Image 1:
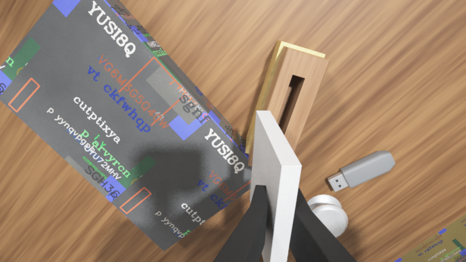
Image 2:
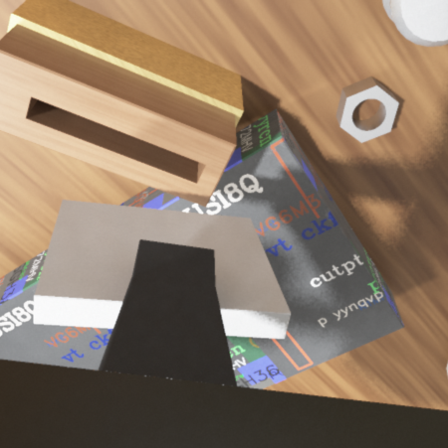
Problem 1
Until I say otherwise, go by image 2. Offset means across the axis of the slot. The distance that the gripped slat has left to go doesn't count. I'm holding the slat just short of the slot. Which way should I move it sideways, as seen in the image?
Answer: Left.
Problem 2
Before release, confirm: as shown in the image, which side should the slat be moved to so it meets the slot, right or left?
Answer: Left
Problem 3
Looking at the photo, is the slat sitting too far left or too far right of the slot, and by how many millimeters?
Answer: Too far right, 16 mm
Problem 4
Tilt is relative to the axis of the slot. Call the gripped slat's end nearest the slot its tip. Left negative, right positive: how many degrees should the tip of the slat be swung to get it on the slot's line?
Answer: 4°
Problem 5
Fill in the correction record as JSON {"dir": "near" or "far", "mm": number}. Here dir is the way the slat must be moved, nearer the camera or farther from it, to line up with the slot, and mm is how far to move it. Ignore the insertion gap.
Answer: {"dir": "near", "mm": 11}
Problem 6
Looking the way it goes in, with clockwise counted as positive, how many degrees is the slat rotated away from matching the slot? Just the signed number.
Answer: -14
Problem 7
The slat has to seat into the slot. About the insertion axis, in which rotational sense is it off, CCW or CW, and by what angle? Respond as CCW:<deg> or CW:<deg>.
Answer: CCW:14
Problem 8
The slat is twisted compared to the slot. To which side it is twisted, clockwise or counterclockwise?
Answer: Counterclockwise
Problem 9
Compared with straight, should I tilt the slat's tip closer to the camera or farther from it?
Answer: Closer to the camera.
